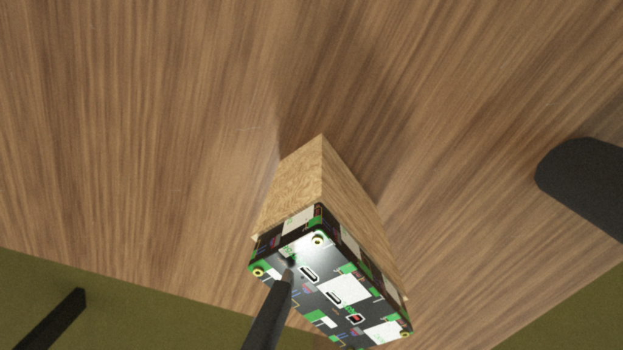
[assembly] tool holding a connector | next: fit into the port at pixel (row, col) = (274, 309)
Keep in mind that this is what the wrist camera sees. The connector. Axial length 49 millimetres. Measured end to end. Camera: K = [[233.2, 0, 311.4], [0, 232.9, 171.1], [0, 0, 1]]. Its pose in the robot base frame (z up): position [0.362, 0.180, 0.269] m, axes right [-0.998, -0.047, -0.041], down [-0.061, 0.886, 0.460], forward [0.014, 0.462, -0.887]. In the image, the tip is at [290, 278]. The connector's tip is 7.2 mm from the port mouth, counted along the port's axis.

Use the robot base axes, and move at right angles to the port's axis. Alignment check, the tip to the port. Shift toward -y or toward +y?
+y
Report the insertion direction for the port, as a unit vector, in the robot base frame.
[0.00, 0.00, -1.00]
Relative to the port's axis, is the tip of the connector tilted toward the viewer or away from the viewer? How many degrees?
away, 1 degree
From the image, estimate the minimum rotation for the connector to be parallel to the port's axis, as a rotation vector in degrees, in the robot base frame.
[-1, -14, 0]
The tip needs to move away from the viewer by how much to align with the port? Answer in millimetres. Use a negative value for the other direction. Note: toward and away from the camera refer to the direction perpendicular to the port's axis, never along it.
4.2
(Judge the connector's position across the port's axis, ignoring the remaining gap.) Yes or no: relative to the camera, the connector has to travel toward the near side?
No
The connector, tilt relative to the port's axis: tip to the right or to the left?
right
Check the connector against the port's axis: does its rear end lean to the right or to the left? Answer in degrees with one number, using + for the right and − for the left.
-14
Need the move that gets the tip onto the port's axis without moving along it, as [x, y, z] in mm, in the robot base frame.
[-10.4, 4.6, 0.0]
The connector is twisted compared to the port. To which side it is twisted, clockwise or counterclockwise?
Clockwise
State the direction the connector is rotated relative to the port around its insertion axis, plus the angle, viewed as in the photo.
clockwise, 38°
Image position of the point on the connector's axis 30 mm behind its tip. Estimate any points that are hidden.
[265, 335]
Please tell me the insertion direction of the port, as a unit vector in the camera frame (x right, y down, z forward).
[0.04, -0.46, 0.89]
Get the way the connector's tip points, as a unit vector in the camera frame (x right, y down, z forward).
[0.27, -0.42, 0.87]
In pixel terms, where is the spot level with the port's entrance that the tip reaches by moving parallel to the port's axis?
[291, 267]
